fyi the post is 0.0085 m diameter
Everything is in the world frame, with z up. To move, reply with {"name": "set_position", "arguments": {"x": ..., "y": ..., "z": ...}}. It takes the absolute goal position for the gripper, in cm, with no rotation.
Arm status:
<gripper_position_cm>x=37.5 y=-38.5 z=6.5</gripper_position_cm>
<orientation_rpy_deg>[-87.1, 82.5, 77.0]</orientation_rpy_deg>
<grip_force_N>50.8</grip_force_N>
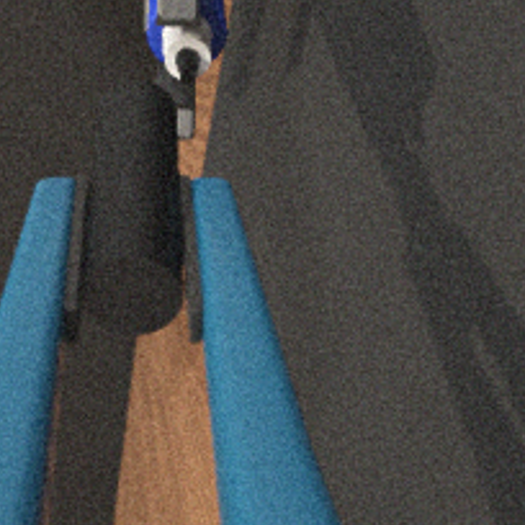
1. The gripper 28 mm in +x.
{"name": "set_position", "arguments": {"x": 40.3, "y": -38.5, "z": 6.5}}

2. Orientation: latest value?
[-87.1, 82.5, 77.0]
